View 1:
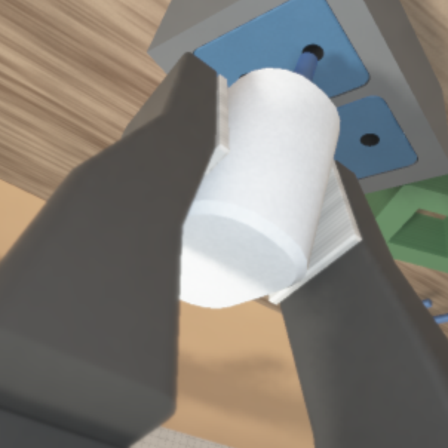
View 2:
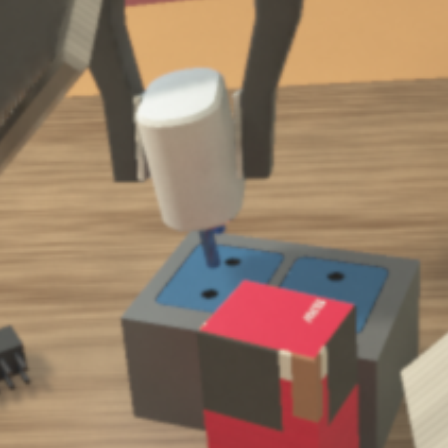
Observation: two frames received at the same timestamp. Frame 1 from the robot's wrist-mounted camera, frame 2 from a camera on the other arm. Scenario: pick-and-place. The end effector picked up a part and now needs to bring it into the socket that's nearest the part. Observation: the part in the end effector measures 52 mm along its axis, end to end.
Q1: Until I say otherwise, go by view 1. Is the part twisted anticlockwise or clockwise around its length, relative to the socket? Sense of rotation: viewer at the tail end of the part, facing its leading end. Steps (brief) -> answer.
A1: Across its leading end, its midline runs from (273, 76) to (286, 87)
Matched to the socket, that would run from (275, 75) to (284, 88)
So it's rolled about 16° anticlockwise
Answer: anticlockwise

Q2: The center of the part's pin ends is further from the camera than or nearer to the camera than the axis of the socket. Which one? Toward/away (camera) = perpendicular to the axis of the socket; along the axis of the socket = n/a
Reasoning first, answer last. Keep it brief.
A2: View 1: leading end at (279, 81), socket at (279, 68)
View 2: leading end at (217, 248), socket at (221, 277)
Let g be the gap along the axis, d the offset away from view 1's camera, and s the offset to the right in view 1
s ≈ 0.8 mm
In view 1 it looks 3.1 mm out along the axis: 0.62 g + 0.78 d = 3.1
In view 2 it looks 9.0 mm out along the axis: 0.85 g - 0.47 d + 0.24 s = 9.0
Solving: g = 8.7 mm, d = -3.0 mm
Answer: nearer

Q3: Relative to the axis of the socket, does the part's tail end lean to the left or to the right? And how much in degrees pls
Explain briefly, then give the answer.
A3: Leading end at (279, 81)
50 mm back along its center line: (211, 256)
If it were straight, that would be at (246, 270)
The difference has a component of 37.0 px to the left
At about 5.88 px/mm, that's 37.0 / 5.88 = 6.3 mm
Its tail end leans asin(6.3 / 50) = 7° that way, so its leading end points to the right
Answer: left, 7°

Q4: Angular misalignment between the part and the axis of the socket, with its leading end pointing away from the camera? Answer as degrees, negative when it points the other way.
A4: 2
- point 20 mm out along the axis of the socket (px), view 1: (269, 123)
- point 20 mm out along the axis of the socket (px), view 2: (216, 220)
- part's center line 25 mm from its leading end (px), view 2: (200, 176)
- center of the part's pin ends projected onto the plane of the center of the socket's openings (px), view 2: (219, 272)
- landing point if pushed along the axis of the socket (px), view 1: (283, 59)

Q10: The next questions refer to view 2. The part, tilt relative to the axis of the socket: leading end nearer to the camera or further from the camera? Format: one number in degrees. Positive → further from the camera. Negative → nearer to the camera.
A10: 1
